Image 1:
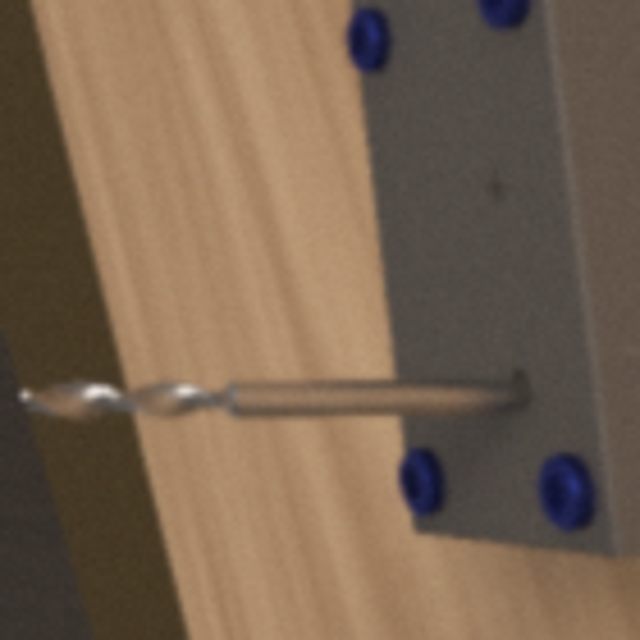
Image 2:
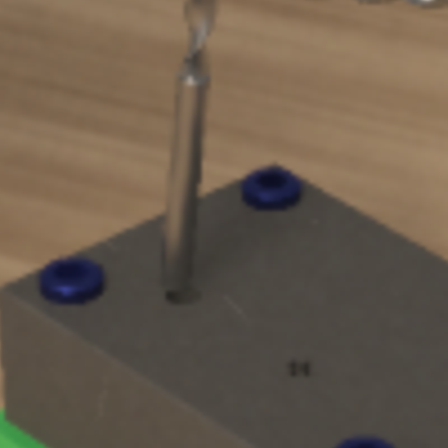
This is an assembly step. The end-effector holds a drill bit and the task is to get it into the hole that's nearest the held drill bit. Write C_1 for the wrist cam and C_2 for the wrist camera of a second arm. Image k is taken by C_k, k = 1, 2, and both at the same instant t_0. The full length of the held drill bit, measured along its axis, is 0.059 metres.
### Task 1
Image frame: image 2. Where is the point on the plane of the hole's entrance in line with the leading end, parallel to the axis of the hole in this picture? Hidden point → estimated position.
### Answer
(175, 296)

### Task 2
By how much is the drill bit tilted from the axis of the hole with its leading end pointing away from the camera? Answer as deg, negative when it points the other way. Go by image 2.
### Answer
3

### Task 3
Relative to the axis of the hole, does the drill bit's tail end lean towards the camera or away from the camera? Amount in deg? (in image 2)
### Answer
towards, 3°

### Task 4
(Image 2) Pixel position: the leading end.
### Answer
(174, 284)

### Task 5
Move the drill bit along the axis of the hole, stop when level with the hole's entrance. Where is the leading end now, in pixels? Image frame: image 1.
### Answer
(525, 395)

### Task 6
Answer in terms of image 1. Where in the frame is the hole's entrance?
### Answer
(521, 390)

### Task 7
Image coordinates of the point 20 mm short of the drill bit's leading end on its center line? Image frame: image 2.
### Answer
(189, 127)

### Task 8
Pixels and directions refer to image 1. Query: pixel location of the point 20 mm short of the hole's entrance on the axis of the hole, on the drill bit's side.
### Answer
(317, 414)

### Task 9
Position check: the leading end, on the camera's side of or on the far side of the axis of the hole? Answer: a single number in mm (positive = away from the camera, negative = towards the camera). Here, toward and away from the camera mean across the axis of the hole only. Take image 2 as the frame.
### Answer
0.0

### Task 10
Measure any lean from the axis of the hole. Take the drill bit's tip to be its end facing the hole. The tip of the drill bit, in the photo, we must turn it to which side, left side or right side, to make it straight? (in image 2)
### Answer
right

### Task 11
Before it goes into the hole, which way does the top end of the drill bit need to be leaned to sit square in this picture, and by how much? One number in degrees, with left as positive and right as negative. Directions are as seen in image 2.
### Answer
5°

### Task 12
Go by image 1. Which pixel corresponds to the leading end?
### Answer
(510, 397)

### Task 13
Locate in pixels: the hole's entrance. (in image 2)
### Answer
(182, 295)

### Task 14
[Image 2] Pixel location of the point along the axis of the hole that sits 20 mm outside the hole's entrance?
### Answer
(178, 134)
